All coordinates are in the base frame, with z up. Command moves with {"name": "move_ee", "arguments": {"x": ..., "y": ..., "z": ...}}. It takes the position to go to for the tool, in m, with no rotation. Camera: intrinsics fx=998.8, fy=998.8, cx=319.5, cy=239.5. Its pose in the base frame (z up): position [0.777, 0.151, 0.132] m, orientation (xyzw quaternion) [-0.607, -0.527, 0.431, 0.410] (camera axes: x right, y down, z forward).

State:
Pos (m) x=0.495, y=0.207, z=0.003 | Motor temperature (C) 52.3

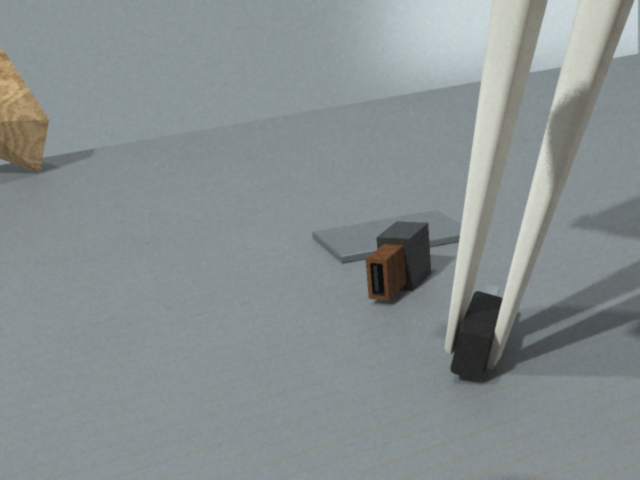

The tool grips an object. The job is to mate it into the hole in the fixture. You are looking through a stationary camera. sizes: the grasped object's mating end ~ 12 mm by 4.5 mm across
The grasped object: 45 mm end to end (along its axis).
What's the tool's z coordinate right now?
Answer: 0.003 m
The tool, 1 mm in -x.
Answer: {"name": "move_ee", "arguments": {"x": 0.494, "y": 0.207, "z": 0.003}}
